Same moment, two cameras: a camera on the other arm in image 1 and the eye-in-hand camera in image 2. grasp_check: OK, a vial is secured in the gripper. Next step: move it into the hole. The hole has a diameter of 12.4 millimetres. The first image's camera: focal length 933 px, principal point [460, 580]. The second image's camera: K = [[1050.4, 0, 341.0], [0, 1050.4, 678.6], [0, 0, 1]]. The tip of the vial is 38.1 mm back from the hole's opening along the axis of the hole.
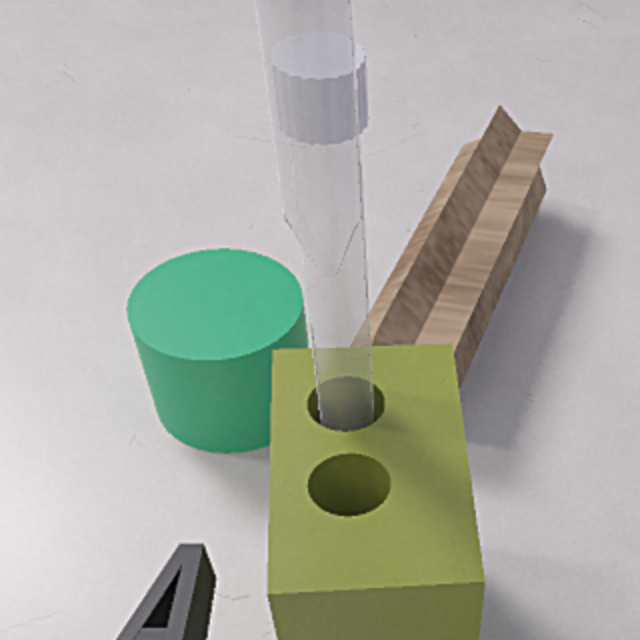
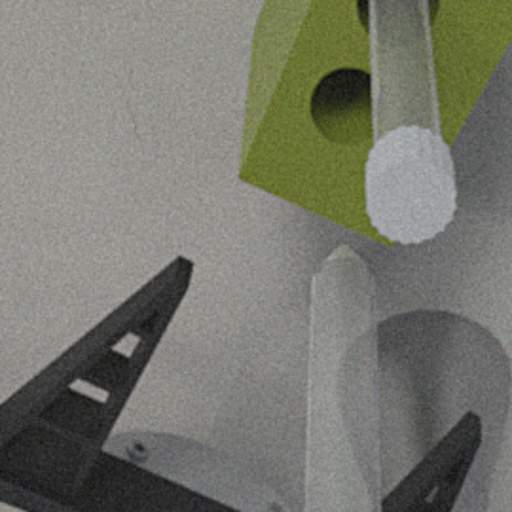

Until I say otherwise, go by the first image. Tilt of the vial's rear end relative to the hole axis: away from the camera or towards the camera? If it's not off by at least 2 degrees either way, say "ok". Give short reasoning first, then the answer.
Tip at [328, 271]
20 mm back along its center line: [312, 96]
If it were straight, that would be at [313, 96]
The difference has a component of 0.1 px towards the camera
At about 5.37 px/mm, that's 0.1 / 5.37 = 0.0 mm
Its rear end leans asin(0.0 / 20) = 0° that way
Final answer: ok
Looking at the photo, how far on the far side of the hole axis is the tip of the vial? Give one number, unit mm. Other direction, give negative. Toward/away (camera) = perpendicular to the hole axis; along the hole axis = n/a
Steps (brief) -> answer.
The first image: tip at [328, 271], hole at [349, 484]
The second image: tip at [343, 251], hole at [348, 107]
Let g be the gap along the axis, d the offset away from the first image's camera, and s the offset to the right in the first image
s ≈ -0.3 mm
In the first image it looks 24.2 mm out along the axis: 0.66 g + 0.75 d = 24.2
In the second image it looks 17.9 mm out along the axis: 0.45 g - 0.82 d + 0.37 s = 17.9
Solving: g = 38.0 mm, d = -1.1 mm
Final answer: -1.1
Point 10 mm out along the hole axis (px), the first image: [345, 436]
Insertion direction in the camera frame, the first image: [-0.04, 0.58, 0.82]
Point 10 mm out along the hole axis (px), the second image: [348, 139]
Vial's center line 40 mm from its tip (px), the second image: [343, 448]
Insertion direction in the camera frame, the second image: [0.00, -0.82, 0.57]
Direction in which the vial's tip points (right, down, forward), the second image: [0.00, -0.82, 0.57]
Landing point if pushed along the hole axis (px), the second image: [343, 113]
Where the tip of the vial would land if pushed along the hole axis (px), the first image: [348, 490]
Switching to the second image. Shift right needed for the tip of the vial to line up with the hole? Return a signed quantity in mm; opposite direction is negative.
0.7
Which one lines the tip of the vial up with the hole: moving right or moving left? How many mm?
Right, 0.7 mm
